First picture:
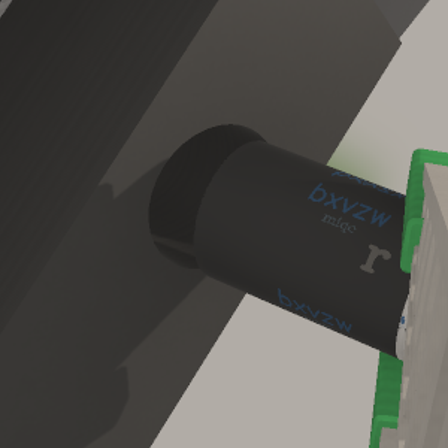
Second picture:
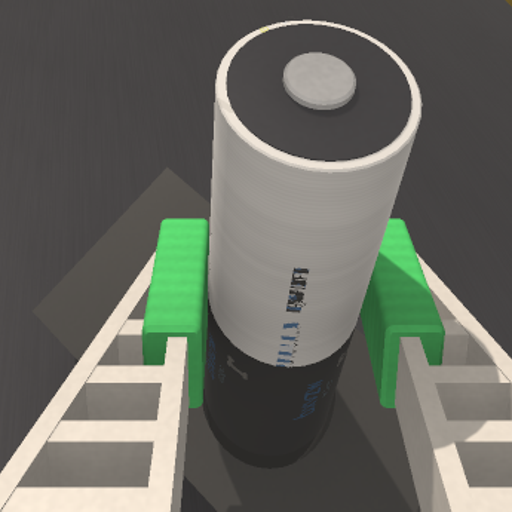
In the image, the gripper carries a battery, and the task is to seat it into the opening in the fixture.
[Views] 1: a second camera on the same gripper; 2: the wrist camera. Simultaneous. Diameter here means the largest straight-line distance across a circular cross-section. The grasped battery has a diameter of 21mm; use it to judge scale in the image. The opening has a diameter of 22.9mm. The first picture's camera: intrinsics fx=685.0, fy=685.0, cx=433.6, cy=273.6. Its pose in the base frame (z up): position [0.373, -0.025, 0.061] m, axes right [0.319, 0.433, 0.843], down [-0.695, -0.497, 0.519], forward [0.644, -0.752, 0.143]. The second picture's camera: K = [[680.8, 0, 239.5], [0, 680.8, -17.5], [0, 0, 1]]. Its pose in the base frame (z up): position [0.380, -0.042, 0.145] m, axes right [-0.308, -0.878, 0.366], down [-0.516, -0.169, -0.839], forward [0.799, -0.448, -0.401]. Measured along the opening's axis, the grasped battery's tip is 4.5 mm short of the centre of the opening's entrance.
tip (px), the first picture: [238, 209]
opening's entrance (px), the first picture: [218, 199]
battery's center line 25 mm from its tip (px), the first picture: [393, 272]
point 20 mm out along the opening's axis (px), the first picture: [314, 255]
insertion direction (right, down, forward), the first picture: [-0.79, -0.43, 0.44]
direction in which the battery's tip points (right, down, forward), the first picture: [-0.91, -0.36, 0.20]
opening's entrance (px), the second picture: [268, 386]
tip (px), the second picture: [267, 382]
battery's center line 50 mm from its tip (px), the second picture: [298, 201]
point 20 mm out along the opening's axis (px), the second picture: [272, 369]
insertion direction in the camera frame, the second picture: [0.00, 0.59, 0.80]
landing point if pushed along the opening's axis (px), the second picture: [266, 386]
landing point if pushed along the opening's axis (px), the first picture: [218, 197]
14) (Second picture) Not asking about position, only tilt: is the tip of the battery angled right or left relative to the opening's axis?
left
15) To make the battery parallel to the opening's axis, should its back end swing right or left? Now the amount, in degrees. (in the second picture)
left, 3°
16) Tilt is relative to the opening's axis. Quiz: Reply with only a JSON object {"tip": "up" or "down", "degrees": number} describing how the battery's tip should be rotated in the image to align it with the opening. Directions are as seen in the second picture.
{"tip": "up", "degrees": 16}
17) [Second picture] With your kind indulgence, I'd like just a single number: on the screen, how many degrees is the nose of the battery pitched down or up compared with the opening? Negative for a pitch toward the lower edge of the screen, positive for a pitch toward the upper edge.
-16°
